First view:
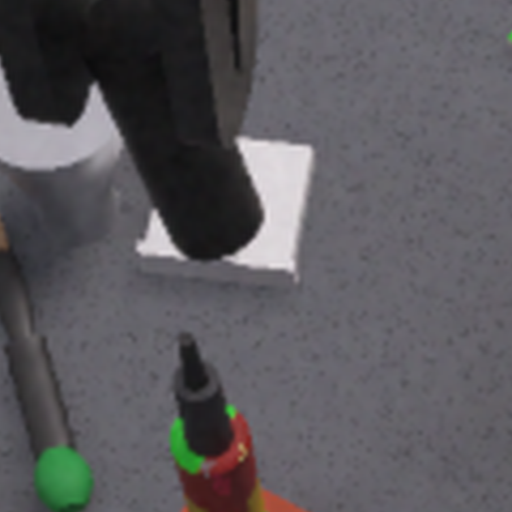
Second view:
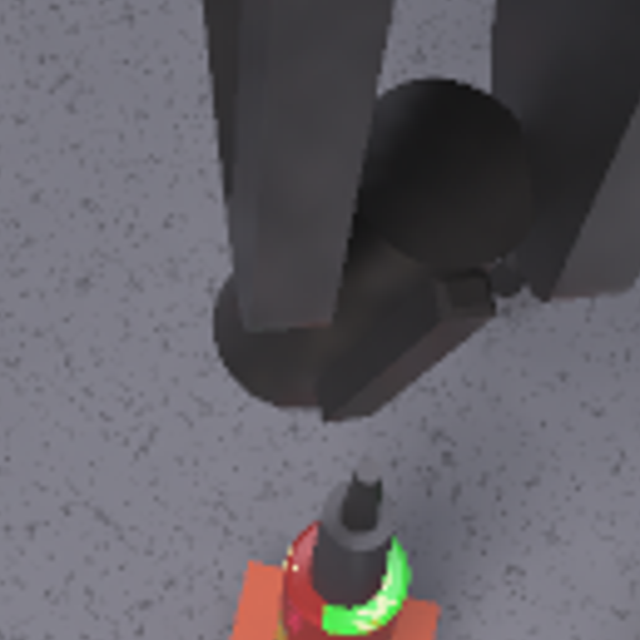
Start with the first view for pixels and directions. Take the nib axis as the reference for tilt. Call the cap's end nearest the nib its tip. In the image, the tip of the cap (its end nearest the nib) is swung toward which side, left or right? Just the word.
right
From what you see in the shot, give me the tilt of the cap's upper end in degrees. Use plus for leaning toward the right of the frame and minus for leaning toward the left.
-9°
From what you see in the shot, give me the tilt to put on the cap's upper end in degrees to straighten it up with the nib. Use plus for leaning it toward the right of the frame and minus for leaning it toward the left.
9°
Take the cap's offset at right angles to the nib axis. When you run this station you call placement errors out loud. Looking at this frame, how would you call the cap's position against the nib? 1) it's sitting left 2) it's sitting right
2
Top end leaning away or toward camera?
away
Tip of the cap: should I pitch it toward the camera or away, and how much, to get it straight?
Away, 11°
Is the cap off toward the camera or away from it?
toward
